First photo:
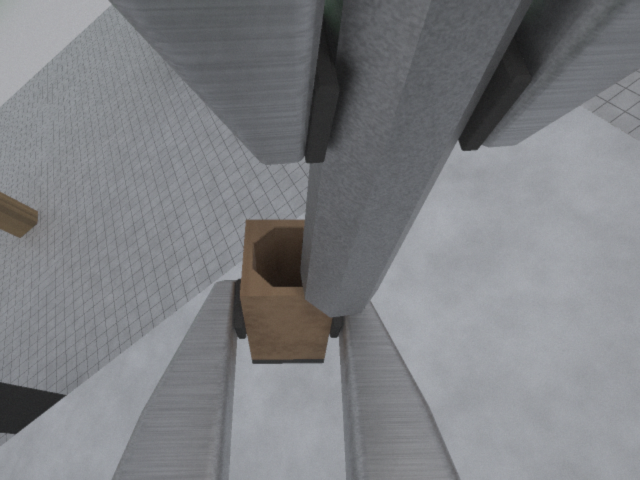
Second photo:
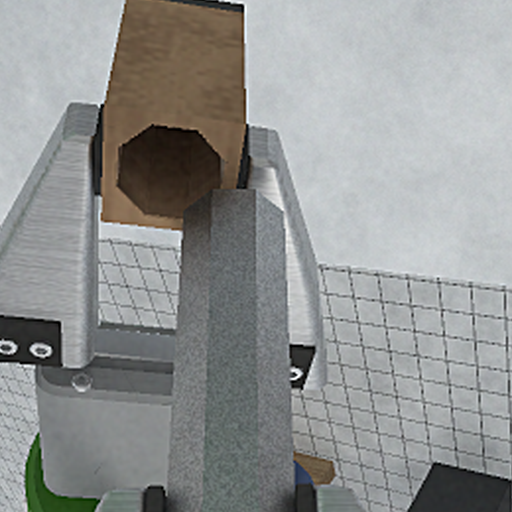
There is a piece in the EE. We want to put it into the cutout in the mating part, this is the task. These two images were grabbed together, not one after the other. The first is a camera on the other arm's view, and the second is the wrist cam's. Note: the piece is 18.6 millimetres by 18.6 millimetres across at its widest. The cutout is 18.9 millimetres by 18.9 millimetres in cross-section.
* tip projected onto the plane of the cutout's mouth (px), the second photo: (234, 221)
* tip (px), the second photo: (234, 226)
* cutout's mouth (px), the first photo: (288, 255)

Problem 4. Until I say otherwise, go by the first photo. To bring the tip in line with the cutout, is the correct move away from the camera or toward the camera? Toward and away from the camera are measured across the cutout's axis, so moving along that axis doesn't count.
away

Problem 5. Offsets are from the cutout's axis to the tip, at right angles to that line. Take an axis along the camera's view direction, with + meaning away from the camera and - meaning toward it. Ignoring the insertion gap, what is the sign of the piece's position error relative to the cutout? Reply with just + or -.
-
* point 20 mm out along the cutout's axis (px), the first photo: (288, 207)
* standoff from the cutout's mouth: 1.5 mm
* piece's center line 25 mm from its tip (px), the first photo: (352, 233)

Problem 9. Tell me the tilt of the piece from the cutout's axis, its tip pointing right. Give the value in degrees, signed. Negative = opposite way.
-1.4
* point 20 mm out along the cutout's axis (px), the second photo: (164, 243)
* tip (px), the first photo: (338, 280)

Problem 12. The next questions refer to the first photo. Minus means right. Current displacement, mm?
-13.6 mm
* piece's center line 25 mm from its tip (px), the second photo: (232, 330)
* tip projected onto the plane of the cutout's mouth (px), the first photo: (338, 283)

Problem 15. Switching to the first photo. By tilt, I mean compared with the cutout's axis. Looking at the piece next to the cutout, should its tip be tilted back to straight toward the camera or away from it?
Its tip should be tilted back toward the camera.

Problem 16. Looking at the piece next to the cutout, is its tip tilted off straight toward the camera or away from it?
Its tip is tilted off away from the camera.
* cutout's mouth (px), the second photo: (170, 175)
